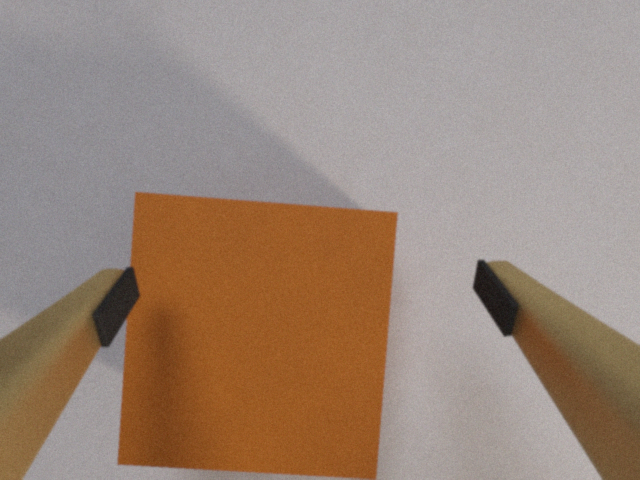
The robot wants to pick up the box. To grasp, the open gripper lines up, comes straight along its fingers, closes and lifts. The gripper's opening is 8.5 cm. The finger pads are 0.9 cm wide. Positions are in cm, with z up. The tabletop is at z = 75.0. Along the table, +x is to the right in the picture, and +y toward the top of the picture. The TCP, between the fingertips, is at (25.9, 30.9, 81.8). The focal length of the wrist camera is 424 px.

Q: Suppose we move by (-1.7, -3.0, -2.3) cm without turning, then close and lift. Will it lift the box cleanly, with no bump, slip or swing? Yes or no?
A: Yes
